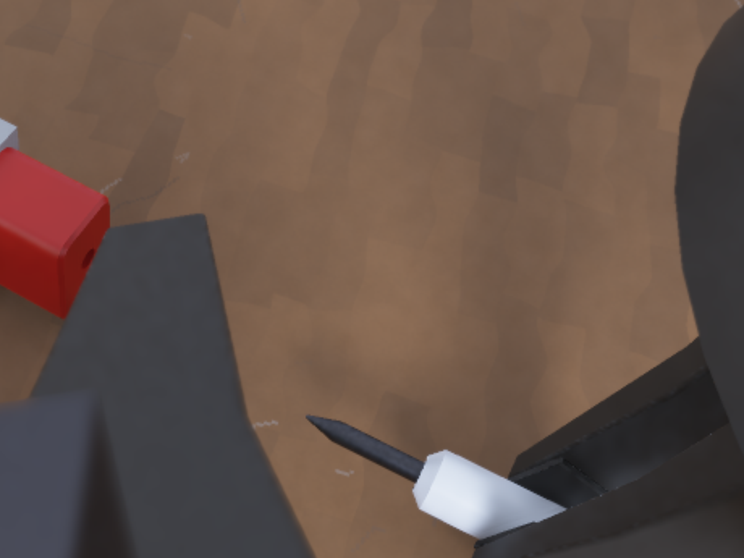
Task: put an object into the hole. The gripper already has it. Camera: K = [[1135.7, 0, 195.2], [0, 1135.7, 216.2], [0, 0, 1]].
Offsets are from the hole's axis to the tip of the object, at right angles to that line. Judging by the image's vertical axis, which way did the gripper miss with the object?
Down
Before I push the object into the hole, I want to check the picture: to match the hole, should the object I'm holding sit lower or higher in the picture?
higher
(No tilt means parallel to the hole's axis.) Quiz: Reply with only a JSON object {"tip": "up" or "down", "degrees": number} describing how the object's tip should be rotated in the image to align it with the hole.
{"tip": "up", "degrees": 2}
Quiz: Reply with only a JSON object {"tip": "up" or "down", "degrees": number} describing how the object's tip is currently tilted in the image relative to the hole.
{"tip": "down", "degrees": 2}
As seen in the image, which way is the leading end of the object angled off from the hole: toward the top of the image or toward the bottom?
bottom
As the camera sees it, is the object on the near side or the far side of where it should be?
the far side
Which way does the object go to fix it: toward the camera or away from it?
Toward the camera, 3.8 mm.
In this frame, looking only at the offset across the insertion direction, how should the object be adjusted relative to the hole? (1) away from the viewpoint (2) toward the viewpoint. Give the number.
2
